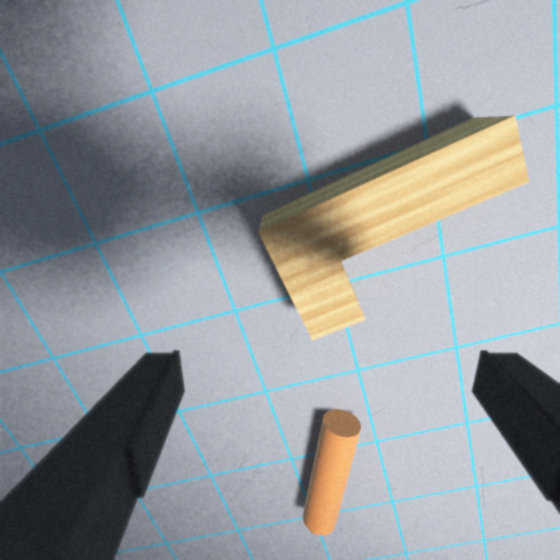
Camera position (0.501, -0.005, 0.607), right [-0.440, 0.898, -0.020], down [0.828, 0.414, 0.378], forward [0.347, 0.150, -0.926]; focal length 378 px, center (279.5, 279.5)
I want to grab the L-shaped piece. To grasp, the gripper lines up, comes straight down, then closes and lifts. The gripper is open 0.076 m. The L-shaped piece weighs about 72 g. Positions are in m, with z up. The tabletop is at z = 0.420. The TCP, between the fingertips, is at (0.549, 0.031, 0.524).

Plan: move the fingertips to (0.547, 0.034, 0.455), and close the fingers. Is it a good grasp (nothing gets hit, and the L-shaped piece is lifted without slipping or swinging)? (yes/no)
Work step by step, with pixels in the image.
Open fingertips: (233, 274) and (411, 273)
Their height above the table: 0.035 m
Way in: clear.
Between the pads: nothing. They close 0.002 m short of it.
Answer: no

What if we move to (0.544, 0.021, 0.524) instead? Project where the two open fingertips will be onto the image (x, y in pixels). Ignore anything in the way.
(155, 343) and (456, 343)

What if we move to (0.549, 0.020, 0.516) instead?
(154, 337) and (428, 336)

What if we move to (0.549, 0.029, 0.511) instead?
(190, 341) and (450, 341)
